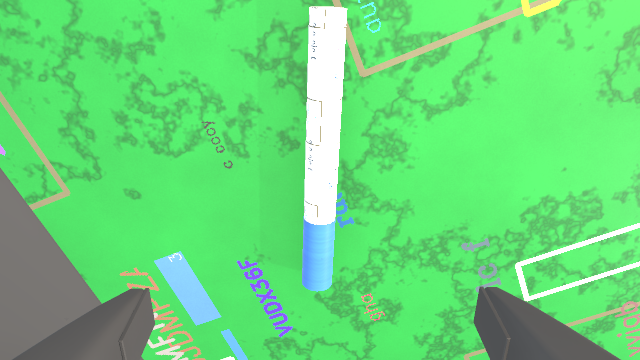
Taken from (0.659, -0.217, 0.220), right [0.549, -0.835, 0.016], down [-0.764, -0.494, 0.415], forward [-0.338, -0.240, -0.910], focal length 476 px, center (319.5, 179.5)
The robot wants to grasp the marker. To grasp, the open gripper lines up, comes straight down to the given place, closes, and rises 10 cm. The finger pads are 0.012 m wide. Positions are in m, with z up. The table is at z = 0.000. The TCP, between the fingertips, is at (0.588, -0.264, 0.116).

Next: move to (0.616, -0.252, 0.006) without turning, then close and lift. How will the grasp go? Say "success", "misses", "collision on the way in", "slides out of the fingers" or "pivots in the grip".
success
